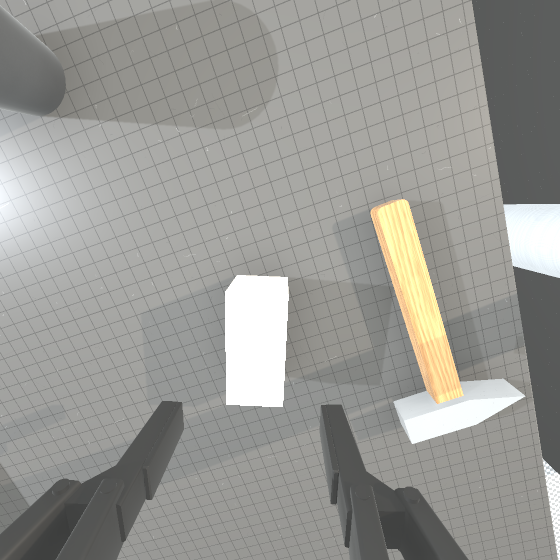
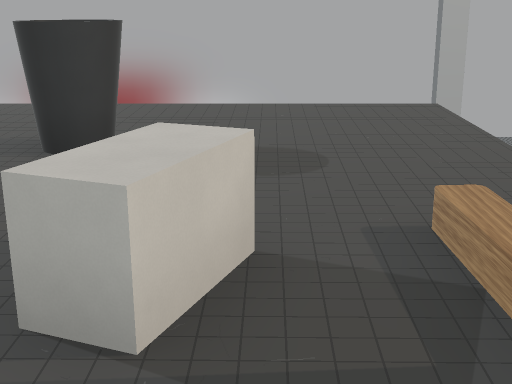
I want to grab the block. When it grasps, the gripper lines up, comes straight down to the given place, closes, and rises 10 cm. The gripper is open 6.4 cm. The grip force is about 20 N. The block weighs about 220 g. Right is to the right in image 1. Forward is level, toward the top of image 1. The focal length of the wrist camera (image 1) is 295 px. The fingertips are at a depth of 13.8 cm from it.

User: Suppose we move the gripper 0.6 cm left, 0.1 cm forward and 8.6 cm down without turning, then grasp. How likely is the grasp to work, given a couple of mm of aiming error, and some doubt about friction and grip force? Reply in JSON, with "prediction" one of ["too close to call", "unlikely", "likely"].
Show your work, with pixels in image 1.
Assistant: Open fingertips: (212, 336) and (298, 337)
Their height above the table: 5.7 cm
Way in: clear.
Between the pads: nothing. They close 0.3 cm short of it.
Answer: {"prediction": "unlikely"}
